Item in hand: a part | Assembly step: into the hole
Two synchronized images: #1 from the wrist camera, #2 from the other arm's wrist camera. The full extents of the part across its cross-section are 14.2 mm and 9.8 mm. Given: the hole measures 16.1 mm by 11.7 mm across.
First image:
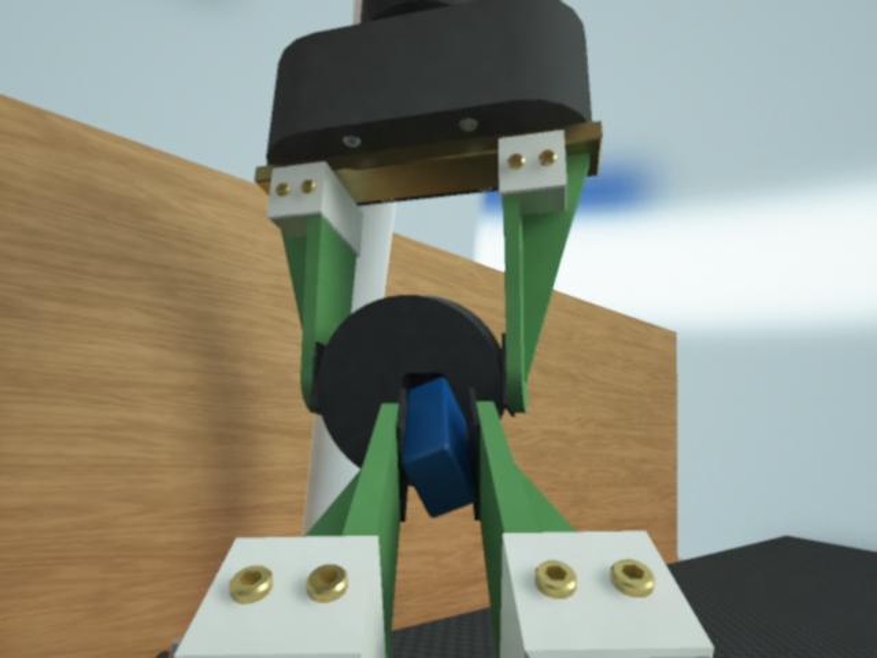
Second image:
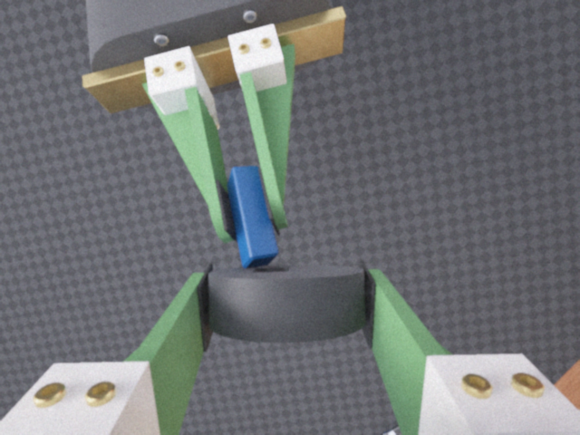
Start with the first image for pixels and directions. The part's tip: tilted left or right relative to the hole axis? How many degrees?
left, 12.8°

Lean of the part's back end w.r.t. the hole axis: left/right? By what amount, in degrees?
right, 12.8°

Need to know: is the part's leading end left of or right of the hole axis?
right

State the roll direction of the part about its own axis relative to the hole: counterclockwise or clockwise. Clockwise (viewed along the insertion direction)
counterclockwise

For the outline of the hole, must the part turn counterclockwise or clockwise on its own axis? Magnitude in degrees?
clockwise, 19.1°

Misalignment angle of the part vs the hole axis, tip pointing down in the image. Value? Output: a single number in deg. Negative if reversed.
-13.8

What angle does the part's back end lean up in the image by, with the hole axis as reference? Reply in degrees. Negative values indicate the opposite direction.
-13.8

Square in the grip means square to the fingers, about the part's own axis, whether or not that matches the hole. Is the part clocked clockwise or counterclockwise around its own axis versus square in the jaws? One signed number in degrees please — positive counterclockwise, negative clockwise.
+22.9
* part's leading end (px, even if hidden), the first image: x=437, y=407
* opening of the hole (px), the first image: x=425, y=404
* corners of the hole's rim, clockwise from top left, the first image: x=401, y=373, x=446, y=372, x=449, y=435, x=405, y=435
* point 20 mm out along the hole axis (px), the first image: x=402, y=422
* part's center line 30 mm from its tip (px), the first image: x=438, y=474
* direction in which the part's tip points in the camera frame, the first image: [0.00, -0.30, 0.95]
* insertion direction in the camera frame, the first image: [0.23, -0.06, 0.97]
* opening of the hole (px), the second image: x=271, y=269
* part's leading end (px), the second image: x=260, y=262
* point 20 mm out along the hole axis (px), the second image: x=270, y=210
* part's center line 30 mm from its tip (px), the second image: x=243, y=182
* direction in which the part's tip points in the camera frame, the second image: [0.23, 0.93, -0.30]
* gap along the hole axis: 2.5 mm
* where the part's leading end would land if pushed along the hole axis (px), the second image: x=260, y=270
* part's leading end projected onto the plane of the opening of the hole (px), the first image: x=439, y=405

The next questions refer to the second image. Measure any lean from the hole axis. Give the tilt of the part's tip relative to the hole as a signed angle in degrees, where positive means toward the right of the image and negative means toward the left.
+11.0°

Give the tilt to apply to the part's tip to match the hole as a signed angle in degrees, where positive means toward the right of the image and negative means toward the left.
-11.0°

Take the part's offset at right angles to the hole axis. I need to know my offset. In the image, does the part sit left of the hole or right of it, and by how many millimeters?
Left of it, 3.7 mm
